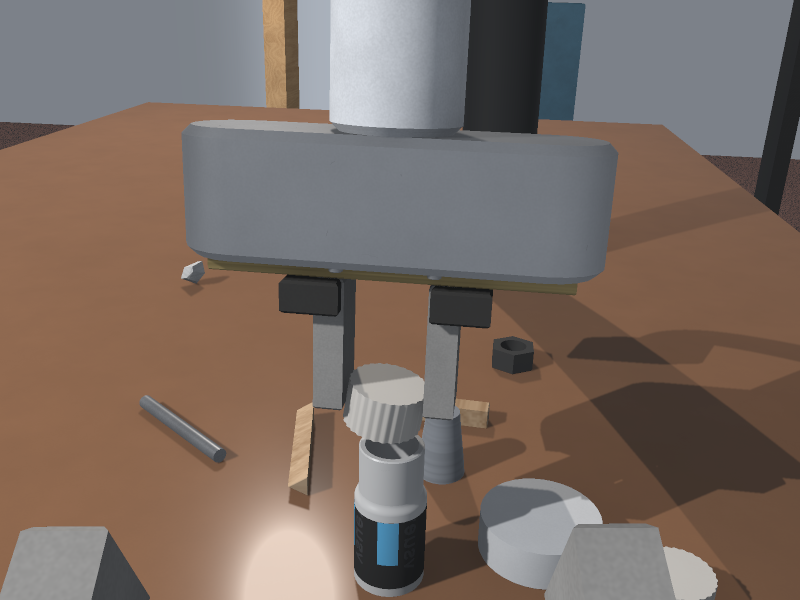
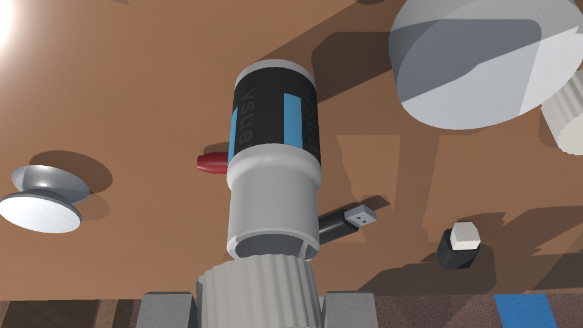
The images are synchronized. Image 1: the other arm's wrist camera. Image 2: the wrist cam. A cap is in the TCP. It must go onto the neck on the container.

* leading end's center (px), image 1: (381, 420)
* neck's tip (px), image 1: (392, 443)
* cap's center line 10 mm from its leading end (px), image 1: (386, 398)
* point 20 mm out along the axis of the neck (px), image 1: (393, 398)
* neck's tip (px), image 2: (273, 251)
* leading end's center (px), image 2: (255, 278)
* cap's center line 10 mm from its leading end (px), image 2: (260, 317)
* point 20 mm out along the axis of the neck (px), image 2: (272, 325)
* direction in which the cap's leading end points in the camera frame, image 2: [-0.17, -0.81, 0.56]
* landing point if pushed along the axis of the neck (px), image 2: (256, 247)
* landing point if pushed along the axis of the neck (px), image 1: (381, 439)

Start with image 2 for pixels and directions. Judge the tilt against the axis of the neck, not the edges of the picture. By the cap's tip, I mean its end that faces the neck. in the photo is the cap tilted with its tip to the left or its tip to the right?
left

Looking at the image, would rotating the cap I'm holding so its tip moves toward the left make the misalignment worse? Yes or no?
Yes

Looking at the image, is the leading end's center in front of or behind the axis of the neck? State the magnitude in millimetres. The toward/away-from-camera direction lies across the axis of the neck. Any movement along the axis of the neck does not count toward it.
1.9 mm in front

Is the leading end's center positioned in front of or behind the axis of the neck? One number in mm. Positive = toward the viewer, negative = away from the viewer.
1.9

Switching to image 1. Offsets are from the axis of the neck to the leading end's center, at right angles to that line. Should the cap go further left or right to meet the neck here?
right

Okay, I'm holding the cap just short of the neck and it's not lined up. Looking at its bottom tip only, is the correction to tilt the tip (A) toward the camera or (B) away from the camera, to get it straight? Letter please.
A

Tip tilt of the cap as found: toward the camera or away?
As found, the tip is tilted 2° away from the camera.
